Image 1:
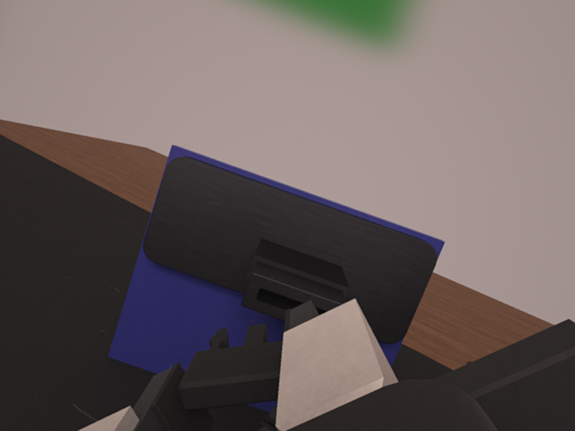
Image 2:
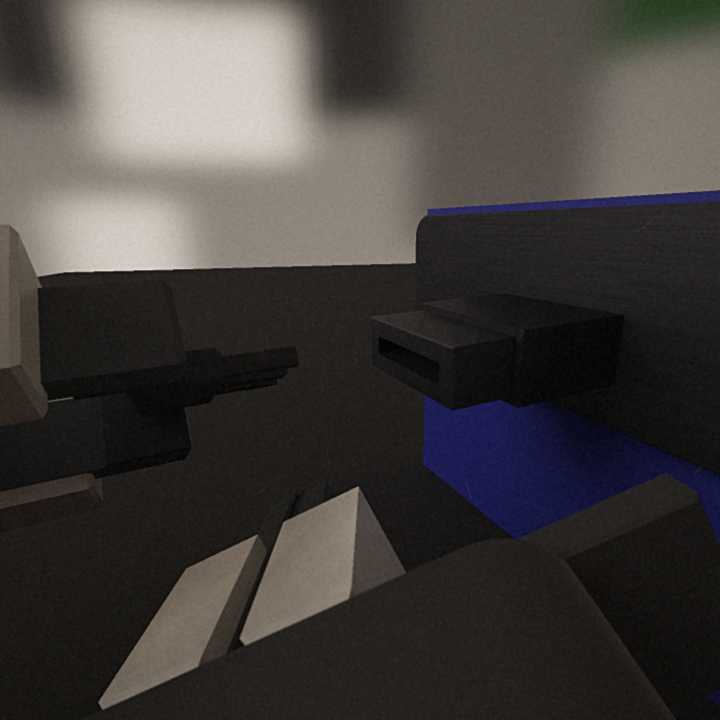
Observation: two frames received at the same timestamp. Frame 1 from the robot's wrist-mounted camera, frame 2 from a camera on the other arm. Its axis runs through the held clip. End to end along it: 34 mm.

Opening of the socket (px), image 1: (293, 306)
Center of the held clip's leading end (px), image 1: (258, 330)
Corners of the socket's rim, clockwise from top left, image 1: (259, 287), (331, 312), (326, 324), (255, 299)
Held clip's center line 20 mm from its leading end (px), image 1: (251, 362)
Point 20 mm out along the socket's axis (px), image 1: (292, 328)
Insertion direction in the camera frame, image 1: [0.04, -0.16, 0.99]
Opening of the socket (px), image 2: (405, 357)
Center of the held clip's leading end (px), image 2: (284, 367)
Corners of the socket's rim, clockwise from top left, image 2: (378, 335), (439, 362), (438, 384), (378, 353)
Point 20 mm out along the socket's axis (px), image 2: (329, 370)
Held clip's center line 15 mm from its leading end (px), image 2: (221, 377)
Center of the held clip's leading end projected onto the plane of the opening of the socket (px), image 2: (385, 351)
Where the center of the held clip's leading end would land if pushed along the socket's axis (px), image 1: (266, 299)

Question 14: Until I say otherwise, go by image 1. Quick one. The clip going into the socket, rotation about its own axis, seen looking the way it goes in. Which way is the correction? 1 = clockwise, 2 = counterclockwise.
1

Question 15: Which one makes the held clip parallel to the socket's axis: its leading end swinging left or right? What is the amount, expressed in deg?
Right, 0.4°

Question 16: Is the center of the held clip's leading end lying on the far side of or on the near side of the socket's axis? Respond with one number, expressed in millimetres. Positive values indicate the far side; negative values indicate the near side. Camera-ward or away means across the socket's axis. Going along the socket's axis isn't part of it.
-1.1

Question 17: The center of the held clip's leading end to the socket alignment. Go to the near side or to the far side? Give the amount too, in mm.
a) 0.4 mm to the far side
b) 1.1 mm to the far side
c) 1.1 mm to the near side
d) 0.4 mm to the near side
b

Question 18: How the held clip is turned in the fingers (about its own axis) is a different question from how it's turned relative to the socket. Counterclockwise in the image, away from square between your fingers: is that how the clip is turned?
No
